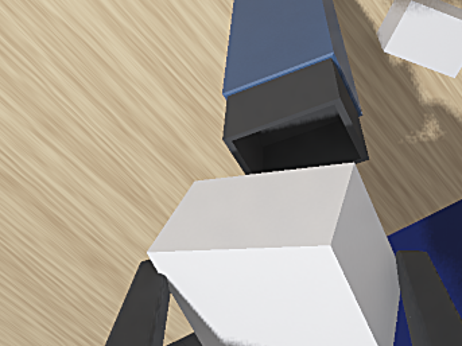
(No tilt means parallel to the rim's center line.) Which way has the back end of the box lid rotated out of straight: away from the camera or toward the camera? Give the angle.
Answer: Toward the camera, 4°
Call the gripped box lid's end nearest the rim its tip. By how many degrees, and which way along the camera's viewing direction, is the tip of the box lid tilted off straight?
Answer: 4° away from the camera
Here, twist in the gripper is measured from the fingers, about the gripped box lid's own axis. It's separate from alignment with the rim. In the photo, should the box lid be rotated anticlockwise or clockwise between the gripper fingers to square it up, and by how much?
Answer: It should be rotated 22° clockwise between the fingers.
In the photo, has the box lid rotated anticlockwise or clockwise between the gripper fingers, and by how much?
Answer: It has rotated 22° anticlockwise between the fingers.
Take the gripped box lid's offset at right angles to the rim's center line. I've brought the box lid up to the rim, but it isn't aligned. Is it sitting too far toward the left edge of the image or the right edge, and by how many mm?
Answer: The left edge, 2.0 mm
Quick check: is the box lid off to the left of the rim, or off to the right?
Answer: It's off to the left.
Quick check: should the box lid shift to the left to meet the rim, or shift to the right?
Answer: It should shift to the right.
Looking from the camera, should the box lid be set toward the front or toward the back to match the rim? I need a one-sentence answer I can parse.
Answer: It should be set toward the back.
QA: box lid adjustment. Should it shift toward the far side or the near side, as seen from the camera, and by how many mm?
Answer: Far side, 6.4 mm
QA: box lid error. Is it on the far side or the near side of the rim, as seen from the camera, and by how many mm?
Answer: Near side, 6.4 mm
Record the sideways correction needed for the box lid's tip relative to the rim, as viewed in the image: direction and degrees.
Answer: Left, 20°
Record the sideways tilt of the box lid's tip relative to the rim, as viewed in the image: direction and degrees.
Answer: Right, 20°
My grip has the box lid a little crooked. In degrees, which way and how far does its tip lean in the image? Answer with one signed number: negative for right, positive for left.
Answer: -20°
